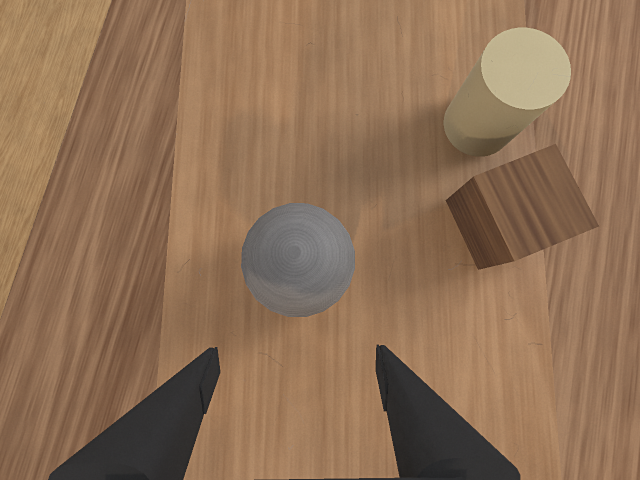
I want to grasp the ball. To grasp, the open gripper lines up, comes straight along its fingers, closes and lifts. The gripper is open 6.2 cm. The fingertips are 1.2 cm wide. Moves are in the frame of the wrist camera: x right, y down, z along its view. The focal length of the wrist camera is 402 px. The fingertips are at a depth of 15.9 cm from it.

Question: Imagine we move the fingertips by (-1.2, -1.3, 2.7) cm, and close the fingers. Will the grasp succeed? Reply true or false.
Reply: false
